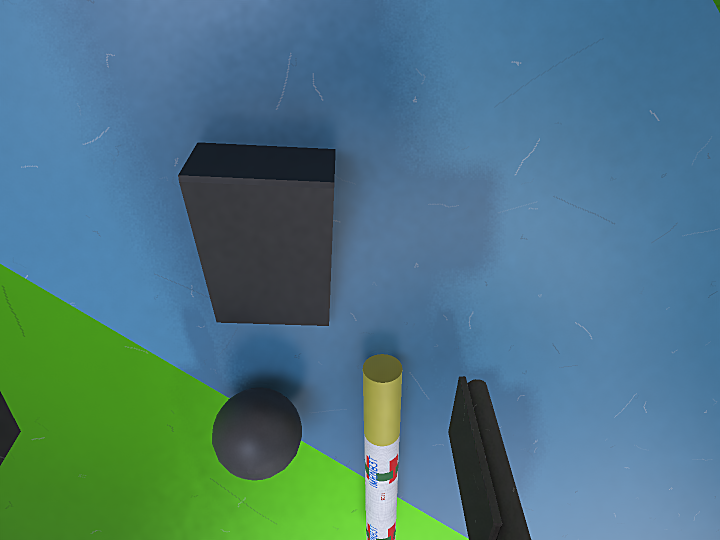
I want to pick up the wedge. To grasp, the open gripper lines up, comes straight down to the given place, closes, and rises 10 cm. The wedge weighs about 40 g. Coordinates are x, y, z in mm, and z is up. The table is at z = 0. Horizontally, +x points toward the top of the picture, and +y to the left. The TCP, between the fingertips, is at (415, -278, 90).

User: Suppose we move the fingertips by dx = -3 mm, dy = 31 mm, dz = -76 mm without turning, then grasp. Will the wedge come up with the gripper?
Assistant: No.
